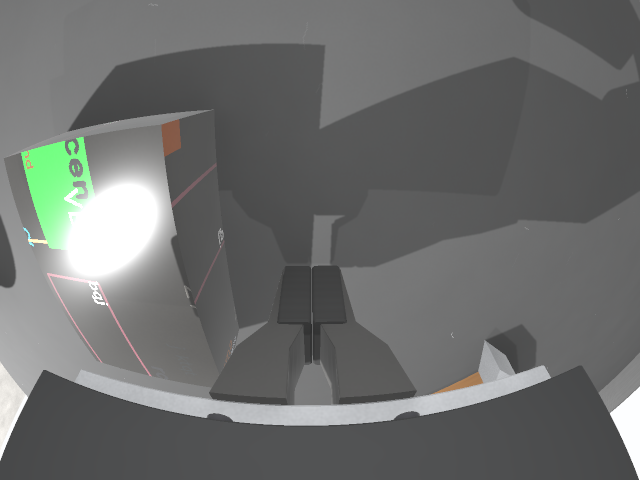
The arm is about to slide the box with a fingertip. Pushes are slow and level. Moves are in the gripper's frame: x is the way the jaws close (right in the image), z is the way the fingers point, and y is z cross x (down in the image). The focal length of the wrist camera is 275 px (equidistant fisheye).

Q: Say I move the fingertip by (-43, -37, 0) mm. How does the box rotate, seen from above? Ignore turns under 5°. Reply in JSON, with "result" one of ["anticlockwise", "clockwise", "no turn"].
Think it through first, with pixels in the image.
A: The push goes from (311, 289) to (159, 184).
In the image, it goes mostly left.
The center of mass is at (128, 263).
The push's line passes above the center of mass.
Pushing left, above the center of mass, turns it counterclockwise.
Answer: {"result": "anticlockwise"}
